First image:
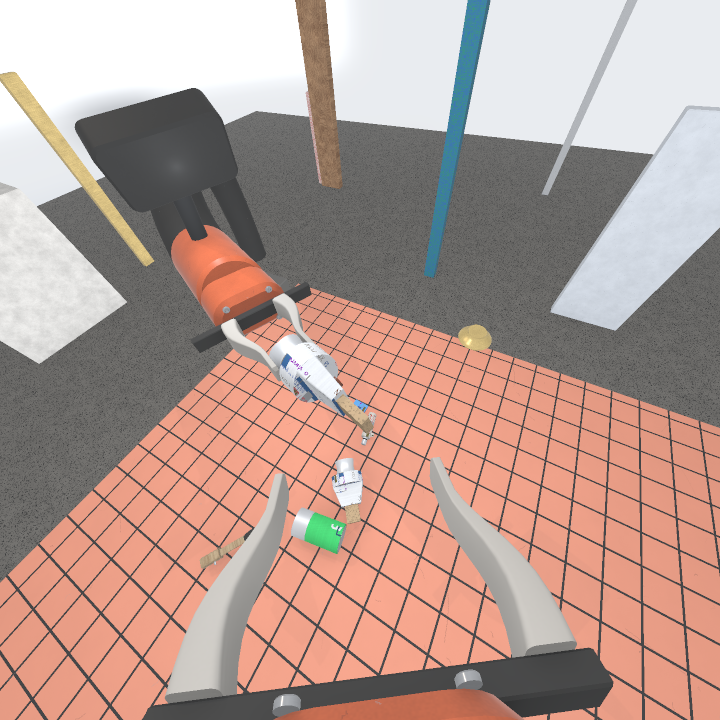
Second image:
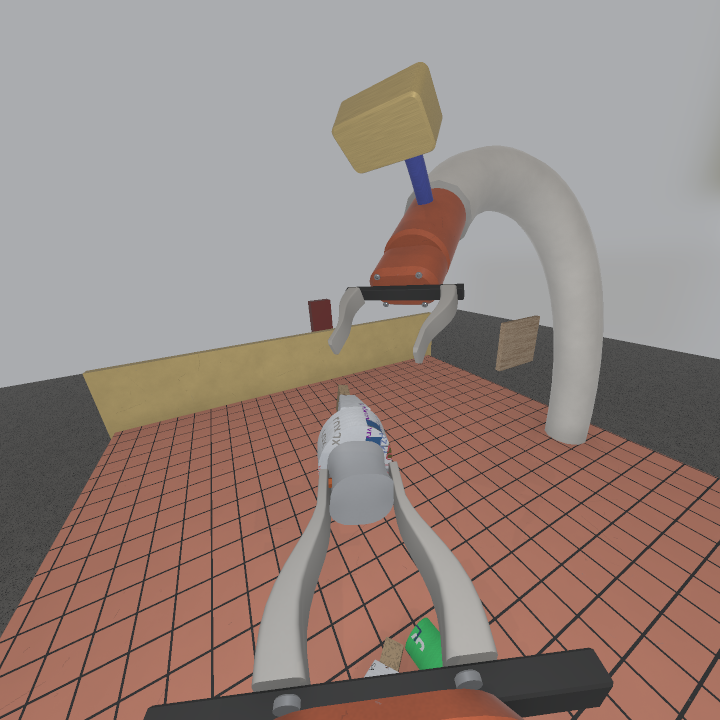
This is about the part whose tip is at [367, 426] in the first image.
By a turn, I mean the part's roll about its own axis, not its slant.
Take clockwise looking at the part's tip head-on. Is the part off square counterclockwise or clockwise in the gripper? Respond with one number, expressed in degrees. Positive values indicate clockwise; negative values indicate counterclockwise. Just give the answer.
-11

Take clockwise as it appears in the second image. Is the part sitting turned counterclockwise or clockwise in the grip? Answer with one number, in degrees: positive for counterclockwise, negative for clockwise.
-11
